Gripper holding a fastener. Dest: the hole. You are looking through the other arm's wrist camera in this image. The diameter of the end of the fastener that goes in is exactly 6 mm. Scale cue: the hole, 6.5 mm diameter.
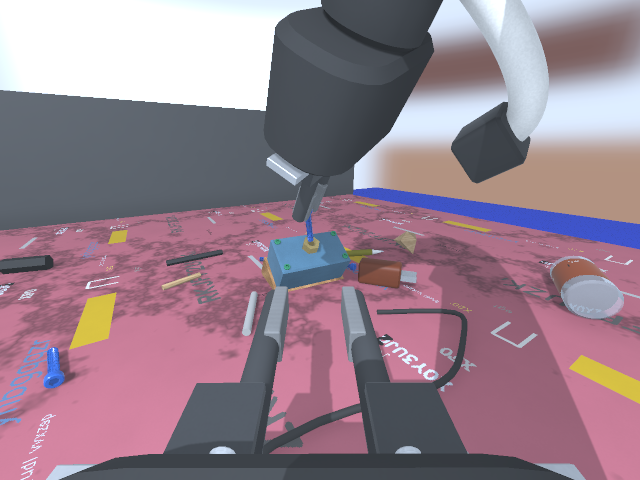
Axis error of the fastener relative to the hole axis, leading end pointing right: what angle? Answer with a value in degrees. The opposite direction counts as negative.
21
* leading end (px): x=310, y=240
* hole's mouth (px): x=311, y=242
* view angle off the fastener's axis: 52°
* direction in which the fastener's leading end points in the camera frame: [0.08, 0.77, 0.63]
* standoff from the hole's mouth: 3.9 mm
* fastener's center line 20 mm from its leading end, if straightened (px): x=315, y=226
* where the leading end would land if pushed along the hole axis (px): x=309, y=242
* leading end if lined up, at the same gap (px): x=312, y=240
